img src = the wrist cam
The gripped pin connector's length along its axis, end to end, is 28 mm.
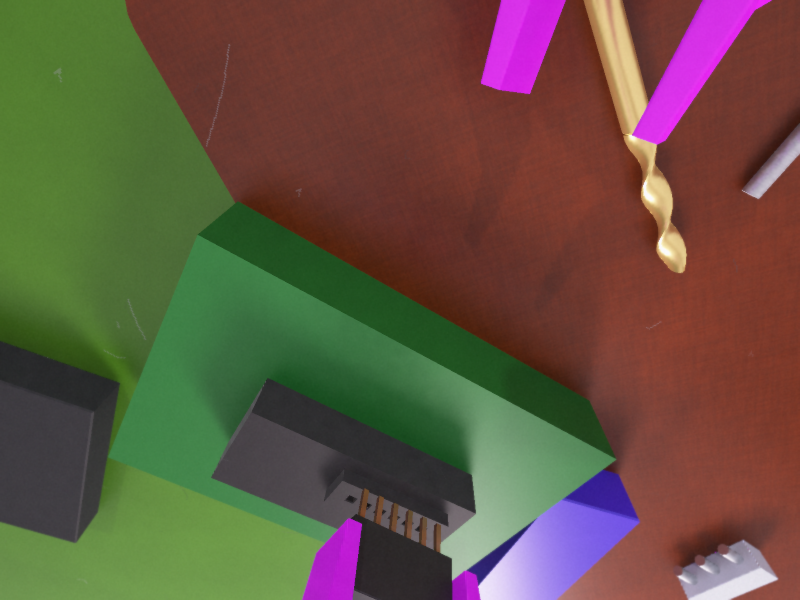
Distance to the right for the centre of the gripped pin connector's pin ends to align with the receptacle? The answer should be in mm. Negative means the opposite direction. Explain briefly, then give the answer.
Leading end at [402, 508], receptacle at [386, 514]
Gap along the axis ≈ 2.7 mm
Pushed straight in, it lands at [402, 500]
Its miss has a component of 15.0 px to the right
Scale that way ≈ 3.27 px/mm
Offset = 15.0 / 3.27 = 4.6 mm
Answer: -4.6
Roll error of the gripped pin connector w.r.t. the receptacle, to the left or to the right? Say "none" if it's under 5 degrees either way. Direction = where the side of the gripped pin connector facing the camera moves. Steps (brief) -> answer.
Across its leading end, its midline runs from [363, 489] to [439, 526]
Matched to the receptacle, that would run from [362, 490] to [439, 525]
So it's rolled about 1° to the right
Answer: none
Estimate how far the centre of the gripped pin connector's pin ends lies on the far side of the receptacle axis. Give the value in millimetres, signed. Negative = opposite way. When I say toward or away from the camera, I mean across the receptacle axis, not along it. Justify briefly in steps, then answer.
Leading end at [402, 508], receptacle at [386, 514]
Gap along the axis ≈ 2.7 mm
Pushed straight in, it lands at [402, 500]
Its miss has a component of 15.8 px nearer to the camera
Scale that way ≈ 2.03 px/mm
Offset = 15.8 / 2.03 = 7.8 mm
Answer: -7.8
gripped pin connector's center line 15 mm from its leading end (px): [397, 560]
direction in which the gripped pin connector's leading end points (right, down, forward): [0.09, -0.51, 0.85]
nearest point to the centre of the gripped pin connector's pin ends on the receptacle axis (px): [386, 523]
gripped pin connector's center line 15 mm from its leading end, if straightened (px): [399, 560]
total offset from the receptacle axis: 9.0 mm
